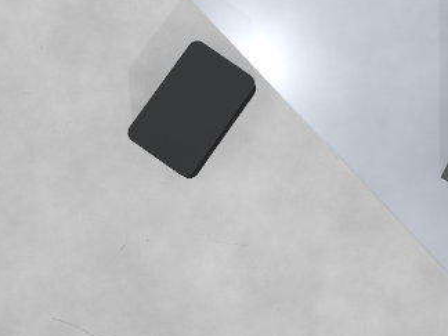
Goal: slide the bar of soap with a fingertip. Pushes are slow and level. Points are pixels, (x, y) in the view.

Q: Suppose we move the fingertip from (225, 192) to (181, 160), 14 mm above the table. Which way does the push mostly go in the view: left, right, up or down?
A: left

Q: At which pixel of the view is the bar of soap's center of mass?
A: (193, 110)

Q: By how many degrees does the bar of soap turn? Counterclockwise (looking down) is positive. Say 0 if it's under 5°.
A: -19
